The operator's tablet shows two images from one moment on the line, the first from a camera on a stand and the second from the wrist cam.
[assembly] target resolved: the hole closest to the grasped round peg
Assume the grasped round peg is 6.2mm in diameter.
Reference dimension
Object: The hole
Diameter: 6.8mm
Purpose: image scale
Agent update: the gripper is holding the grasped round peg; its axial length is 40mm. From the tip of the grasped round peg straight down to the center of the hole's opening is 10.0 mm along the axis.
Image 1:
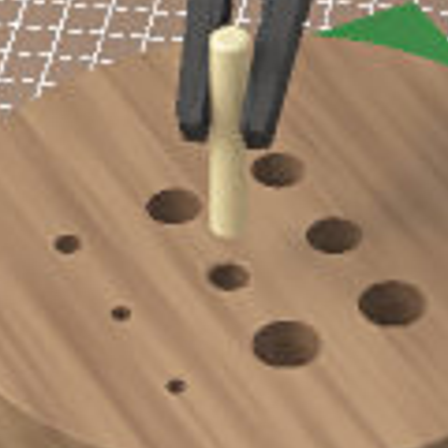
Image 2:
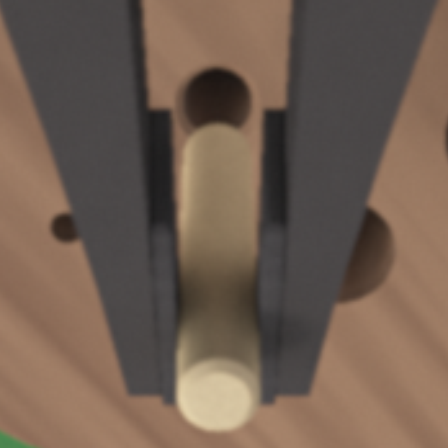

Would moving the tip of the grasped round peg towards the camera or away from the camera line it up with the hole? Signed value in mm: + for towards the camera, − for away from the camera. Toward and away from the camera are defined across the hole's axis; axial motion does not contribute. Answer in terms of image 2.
0.0
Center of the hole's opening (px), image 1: [229, 273]
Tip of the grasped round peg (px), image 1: [229, 228]
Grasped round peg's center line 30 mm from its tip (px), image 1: [230, 84]
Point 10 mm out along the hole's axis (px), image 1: [229, 227]
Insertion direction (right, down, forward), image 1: [-0.09, 0.83, 0.54]
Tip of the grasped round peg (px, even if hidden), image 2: [217, 153]
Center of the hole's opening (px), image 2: [217, 105]
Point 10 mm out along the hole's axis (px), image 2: [217, 153]
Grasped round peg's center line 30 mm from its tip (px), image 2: [218, 329]
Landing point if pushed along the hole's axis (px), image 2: [217, 106]
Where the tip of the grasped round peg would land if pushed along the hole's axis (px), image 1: [229, 273]
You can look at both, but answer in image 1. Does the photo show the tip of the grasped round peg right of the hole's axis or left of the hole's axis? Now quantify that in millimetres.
0.0 mm
